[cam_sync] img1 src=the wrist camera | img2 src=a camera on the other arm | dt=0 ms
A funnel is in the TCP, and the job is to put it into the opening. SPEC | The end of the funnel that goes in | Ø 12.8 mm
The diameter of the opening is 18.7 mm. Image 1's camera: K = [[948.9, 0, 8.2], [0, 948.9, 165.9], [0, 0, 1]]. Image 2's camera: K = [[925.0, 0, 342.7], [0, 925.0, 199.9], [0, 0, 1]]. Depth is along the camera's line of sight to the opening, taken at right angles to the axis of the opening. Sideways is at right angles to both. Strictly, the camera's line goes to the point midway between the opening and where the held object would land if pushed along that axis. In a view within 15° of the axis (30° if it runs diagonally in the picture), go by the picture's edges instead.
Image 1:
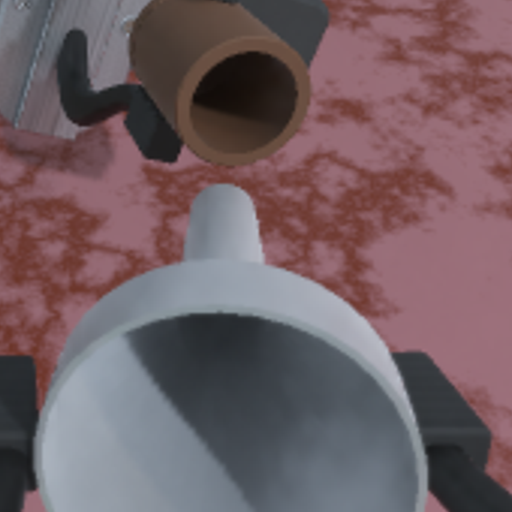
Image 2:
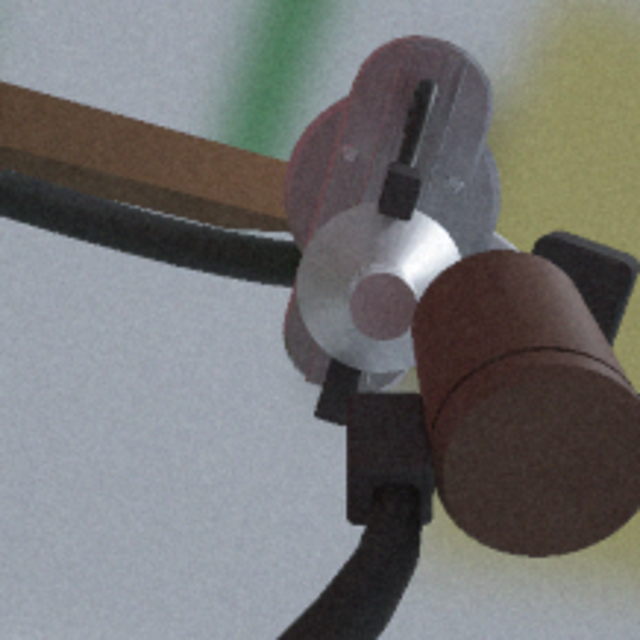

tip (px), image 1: (222,212)
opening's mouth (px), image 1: (244,104)
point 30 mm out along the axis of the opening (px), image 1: (320,187)
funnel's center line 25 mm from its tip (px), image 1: (222,277)
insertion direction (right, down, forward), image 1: [-0.14, -0.45, 0.88]
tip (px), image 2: (383,306)
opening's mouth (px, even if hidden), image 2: (497,328)
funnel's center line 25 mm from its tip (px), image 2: (382,296)
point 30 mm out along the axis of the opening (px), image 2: (469,247)
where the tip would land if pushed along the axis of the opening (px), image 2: (386,342)
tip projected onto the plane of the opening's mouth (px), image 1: (200,180)
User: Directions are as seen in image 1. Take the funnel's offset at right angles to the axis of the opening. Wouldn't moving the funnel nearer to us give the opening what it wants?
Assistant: Yes
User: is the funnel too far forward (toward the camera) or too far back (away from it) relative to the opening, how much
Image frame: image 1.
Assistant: too far back, 7 mm
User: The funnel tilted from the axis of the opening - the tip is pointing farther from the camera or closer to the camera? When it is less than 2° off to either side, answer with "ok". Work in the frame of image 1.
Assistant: farther
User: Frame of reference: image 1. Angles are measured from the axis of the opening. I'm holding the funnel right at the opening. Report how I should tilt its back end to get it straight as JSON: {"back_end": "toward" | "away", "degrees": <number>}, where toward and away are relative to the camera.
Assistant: {"back_end": "away", "degrees": 19.0}
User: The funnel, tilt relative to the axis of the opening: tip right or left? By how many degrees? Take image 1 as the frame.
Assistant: 10.3° right
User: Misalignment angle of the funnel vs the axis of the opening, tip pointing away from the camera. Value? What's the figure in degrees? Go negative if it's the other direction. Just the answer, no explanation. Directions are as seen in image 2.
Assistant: -21.4
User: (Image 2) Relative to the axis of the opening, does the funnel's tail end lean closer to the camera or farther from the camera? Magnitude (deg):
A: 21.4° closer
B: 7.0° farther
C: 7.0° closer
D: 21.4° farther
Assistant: D
